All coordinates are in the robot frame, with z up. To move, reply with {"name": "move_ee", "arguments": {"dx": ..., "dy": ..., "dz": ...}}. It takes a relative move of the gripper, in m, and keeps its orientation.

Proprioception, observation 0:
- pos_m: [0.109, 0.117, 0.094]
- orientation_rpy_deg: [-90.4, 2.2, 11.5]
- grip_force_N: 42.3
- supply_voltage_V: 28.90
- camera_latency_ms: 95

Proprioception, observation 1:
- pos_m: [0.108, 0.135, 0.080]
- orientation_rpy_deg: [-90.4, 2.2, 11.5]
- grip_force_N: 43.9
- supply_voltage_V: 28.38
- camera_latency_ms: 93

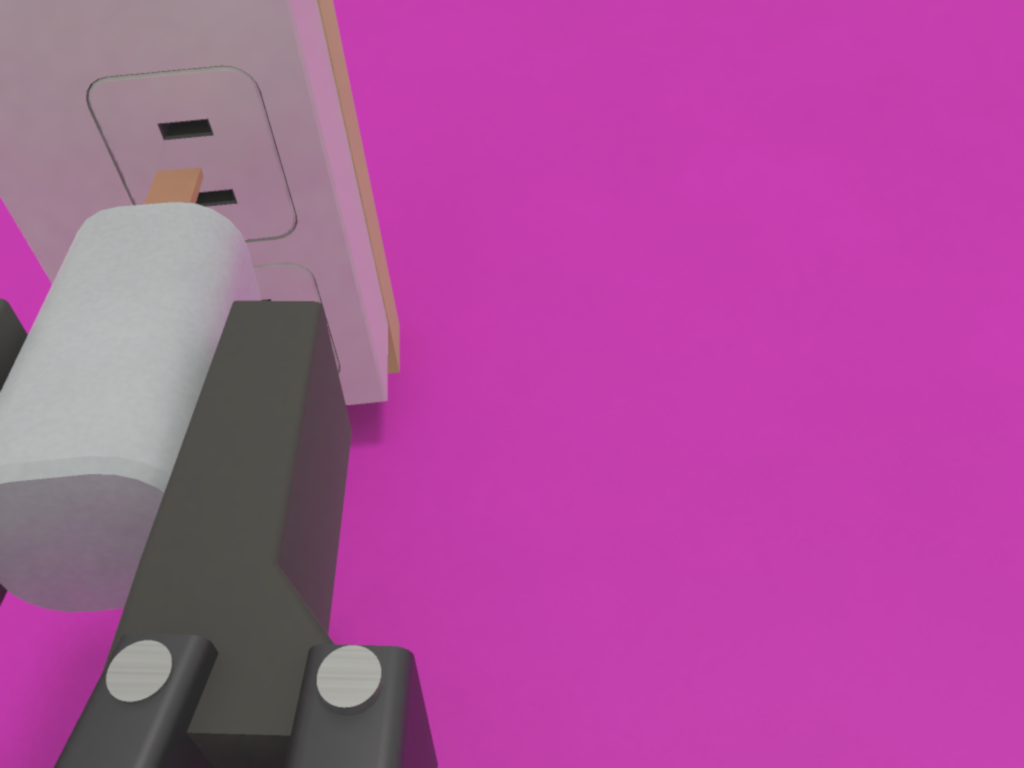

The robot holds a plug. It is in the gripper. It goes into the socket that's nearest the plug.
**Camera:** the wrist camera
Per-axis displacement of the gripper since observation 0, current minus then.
[-0.001, 0.018, -0.014]
